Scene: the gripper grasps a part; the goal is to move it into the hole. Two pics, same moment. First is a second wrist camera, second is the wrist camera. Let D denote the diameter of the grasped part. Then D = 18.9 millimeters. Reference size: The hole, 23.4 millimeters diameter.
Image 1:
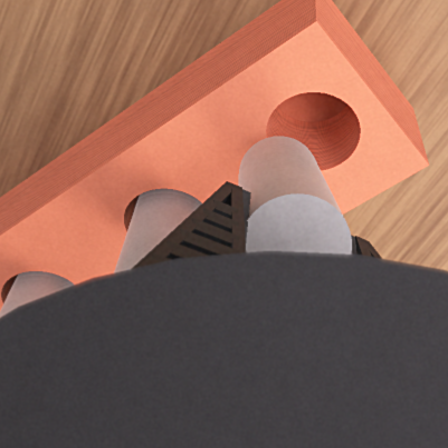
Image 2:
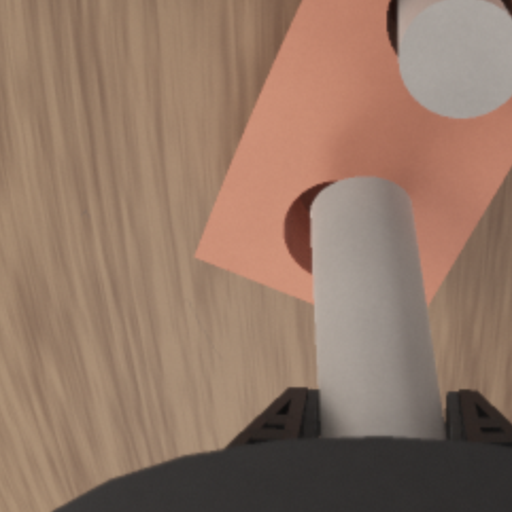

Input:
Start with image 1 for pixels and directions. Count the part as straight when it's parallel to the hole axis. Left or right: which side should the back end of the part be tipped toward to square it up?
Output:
Left
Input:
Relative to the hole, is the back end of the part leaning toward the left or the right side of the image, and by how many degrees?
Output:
Toward the right side, 5 degrees
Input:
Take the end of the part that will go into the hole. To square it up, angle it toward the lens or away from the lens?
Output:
Toward the lens
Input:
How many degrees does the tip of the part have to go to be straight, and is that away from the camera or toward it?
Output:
22°, toward the camera
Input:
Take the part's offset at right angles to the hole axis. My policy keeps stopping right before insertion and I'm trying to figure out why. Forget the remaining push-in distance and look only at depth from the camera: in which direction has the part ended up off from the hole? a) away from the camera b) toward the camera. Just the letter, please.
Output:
a
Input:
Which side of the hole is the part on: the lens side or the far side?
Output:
the far side
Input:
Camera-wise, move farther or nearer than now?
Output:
Nearer
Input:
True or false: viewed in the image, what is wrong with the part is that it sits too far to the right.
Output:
False
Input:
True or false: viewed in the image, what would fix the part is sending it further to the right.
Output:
True
